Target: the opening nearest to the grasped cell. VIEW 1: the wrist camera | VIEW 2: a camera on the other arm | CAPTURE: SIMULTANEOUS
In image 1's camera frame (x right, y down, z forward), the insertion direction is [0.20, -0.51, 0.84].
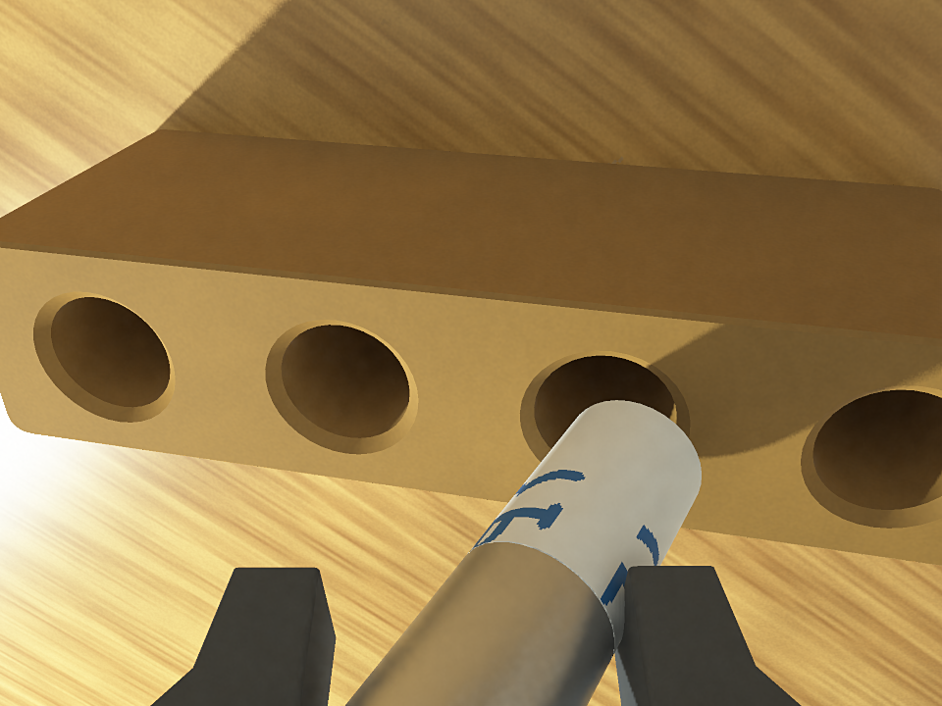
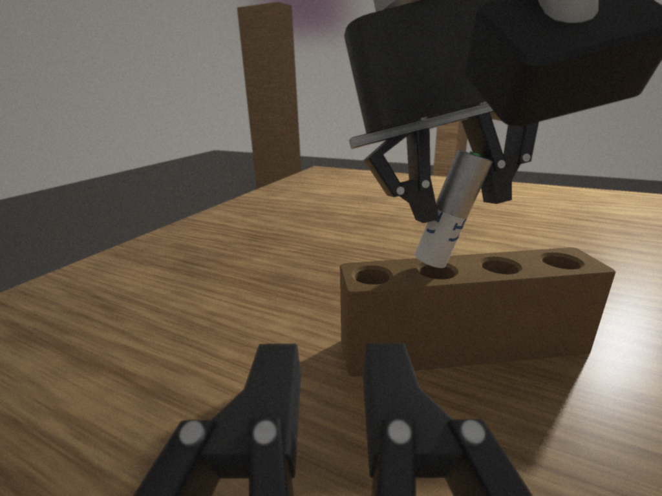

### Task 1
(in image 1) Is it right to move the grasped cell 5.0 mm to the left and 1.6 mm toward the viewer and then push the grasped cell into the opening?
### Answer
Not yet. Tilt the grasped cell's tail end 18 deg to the right, pivoting on its leading end. Then make that move, and guide it straight in.
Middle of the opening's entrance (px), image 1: (603, 423)
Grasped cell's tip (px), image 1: (633, 459)
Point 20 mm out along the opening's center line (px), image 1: (592, 507)
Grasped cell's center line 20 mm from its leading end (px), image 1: (579, 541)
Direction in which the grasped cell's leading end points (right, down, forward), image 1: [0.50, -0.45, 0.74]
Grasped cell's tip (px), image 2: (429, 260)
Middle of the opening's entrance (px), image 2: (437, 269)
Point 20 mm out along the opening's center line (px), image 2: (439, 241)
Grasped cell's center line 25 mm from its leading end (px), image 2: (444, 225)
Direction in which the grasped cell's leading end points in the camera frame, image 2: [-0.29, 0.89, 0.36]
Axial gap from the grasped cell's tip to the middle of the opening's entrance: 6.4 mm
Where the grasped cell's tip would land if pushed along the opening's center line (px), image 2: (428, 269)
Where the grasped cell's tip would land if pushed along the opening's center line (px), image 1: (634, 434)
